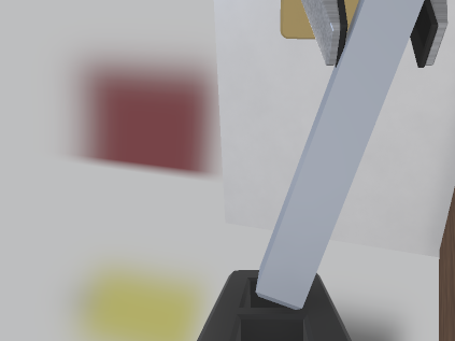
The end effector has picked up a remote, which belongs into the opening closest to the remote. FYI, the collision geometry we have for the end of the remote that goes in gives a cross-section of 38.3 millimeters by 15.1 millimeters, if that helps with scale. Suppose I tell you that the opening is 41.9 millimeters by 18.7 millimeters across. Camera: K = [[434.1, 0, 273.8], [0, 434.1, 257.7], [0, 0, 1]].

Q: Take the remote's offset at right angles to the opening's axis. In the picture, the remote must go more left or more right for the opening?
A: More left
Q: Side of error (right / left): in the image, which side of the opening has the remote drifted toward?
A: Right
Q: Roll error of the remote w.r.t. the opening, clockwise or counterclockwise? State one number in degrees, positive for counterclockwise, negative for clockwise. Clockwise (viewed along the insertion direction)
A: 0
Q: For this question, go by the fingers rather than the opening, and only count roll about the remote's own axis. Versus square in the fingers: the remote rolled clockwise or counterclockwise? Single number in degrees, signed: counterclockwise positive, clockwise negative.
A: 0
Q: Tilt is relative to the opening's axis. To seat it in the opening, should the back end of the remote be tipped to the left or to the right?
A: left
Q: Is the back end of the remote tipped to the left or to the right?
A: right
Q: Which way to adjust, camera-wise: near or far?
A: Far.
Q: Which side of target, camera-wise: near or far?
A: Near.
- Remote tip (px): (276, 289)
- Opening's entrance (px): (272, 290)
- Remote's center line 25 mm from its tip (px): (302, 221)
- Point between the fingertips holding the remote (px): (384, 48)
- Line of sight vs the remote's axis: 77 degrees
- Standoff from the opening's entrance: 2.6 mm
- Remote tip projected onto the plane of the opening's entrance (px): (276, 296)
